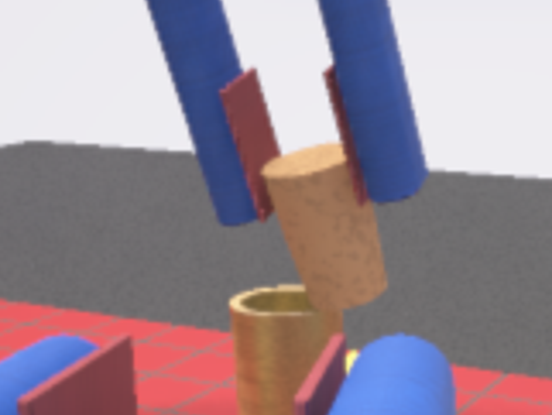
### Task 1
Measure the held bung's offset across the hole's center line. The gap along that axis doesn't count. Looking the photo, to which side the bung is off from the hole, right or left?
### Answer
Right
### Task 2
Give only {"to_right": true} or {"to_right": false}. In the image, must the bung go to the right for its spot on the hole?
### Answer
{"to_right": false}
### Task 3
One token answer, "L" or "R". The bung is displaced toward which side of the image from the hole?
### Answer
R
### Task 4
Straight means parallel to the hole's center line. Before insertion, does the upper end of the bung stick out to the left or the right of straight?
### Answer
left
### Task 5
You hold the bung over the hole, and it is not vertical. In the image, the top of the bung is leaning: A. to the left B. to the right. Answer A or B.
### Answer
A
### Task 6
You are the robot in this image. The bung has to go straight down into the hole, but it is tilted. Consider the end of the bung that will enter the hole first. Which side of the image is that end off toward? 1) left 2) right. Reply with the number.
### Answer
2
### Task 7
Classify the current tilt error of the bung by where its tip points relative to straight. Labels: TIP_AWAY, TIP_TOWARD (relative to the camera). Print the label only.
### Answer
TIP_AWAY
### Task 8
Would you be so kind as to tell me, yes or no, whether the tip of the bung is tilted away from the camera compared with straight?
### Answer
Yes
